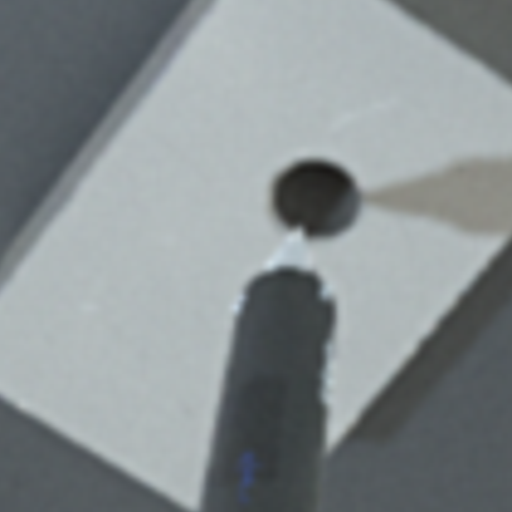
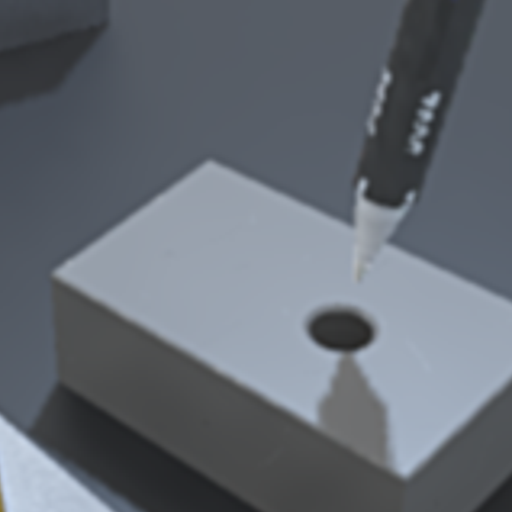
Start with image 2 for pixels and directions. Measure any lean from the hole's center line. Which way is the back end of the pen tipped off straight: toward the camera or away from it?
The back end is tipped toward the camera.
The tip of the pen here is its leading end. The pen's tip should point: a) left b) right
b
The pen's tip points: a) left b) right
a
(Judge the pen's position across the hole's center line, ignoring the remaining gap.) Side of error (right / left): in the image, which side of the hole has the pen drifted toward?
Right
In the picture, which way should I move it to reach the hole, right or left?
left
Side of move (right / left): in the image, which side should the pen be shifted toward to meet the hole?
Left
